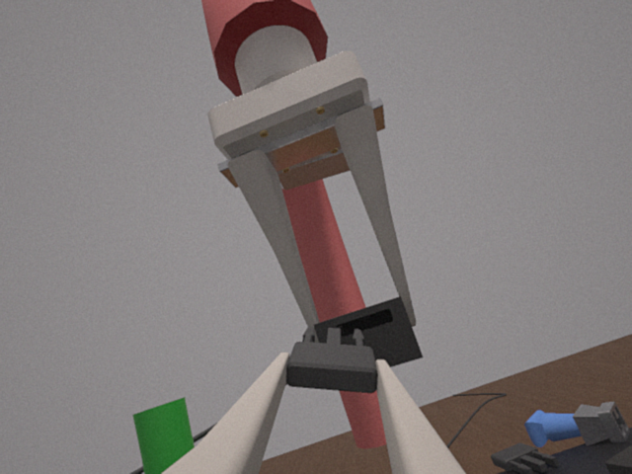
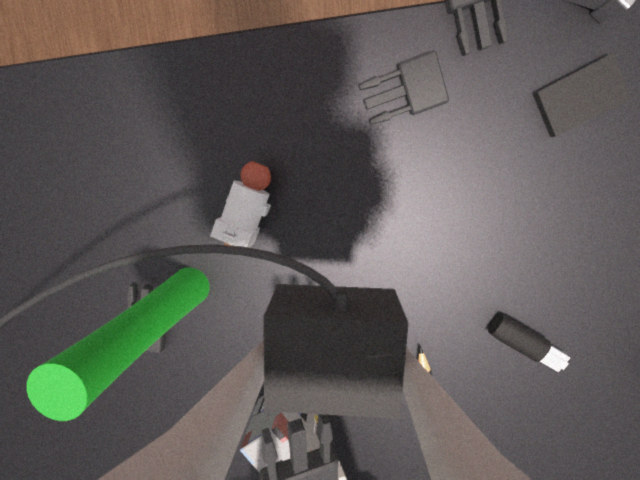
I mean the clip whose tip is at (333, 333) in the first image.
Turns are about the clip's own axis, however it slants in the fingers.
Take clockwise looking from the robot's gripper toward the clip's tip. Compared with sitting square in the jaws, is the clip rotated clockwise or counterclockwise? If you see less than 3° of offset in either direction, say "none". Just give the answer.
none
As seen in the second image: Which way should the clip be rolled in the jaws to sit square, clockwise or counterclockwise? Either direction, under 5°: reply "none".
none
